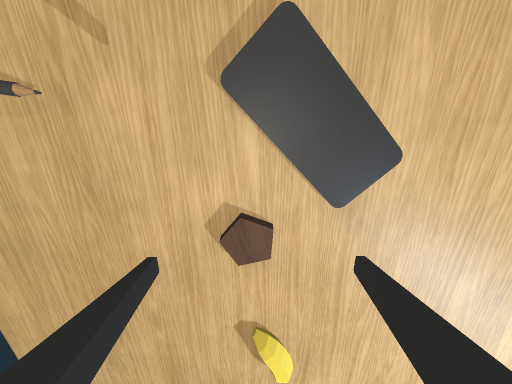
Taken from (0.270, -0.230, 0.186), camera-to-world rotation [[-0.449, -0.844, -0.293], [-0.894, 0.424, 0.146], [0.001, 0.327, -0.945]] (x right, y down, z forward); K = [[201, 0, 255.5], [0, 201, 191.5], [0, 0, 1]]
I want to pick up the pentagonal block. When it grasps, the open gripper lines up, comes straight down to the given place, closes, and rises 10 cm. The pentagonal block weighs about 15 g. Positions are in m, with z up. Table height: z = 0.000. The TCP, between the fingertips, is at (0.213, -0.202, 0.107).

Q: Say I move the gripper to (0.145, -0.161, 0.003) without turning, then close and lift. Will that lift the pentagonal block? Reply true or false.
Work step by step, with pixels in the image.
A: Open fingertips: (207, 260) and (293, 260)
Their height above the table: 0.003 m
Way in: clear.
The fingers overlap it by 0.009 m from their tips.
They only catch its edge, so the first finger pushes it aside.
Answer: false

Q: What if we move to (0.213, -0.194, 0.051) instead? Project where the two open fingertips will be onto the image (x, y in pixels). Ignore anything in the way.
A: (184, 217) and (309, 217)

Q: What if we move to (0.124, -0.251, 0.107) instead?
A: (321, 347) and (485, 346)

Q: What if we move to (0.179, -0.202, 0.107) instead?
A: (195, 310) and (374, 310)

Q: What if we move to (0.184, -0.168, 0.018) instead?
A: (189, 237) and (287, 237)

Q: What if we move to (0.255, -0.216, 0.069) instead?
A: (165, 158) and (326, 157)

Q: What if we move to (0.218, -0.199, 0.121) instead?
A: (128, 281) and (360, 280)

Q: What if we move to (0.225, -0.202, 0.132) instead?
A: (102, 286) and (378, 285)

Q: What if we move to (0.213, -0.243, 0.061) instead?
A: (240, 195) and (382, 194)
